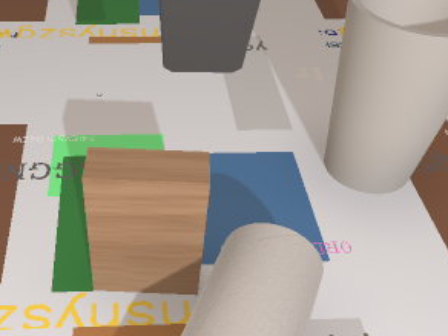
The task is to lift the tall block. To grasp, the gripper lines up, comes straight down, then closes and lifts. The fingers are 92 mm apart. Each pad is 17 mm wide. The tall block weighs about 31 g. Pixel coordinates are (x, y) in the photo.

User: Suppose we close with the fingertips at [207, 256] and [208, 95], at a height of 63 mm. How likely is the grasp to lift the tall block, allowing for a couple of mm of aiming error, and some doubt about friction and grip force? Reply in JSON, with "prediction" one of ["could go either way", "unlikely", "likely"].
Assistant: {"prediction": "could go either way"}
